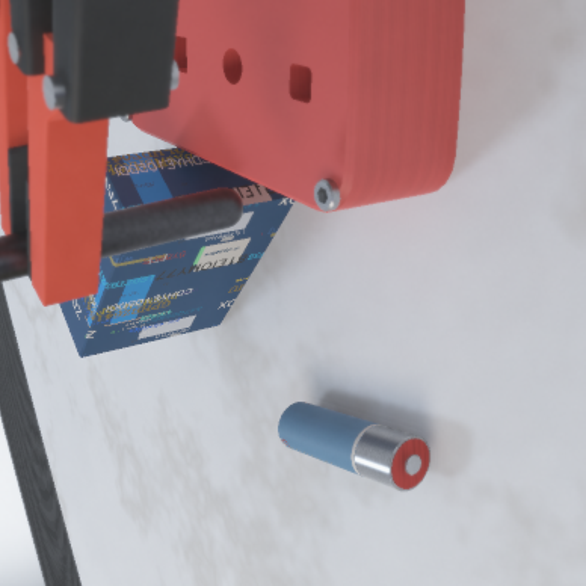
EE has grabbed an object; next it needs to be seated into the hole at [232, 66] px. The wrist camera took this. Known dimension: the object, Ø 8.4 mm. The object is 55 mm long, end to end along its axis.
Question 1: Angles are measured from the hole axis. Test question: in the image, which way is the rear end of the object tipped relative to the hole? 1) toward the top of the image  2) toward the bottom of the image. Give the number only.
2
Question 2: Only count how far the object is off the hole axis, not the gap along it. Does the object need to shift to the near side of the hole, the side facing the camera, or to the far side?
far
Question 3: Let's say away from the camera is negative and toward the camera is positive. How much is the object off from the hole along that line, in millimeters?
+21 mm
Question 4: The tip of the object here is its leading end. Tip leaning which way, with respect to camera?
Toward the camera.
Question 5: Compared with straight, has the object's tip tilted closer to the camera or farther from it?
Closer to the camera.
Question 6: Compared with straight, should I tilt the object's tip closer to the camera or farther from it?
Farther from the camera.
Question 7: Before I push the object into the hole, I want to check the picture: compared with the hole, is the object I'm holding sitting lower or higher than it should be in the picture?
lower
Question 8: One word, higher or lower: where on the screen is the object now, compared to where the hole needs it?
lower
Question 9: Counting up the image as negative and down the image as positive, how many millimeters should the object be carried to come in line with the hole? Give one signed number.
-30 mm
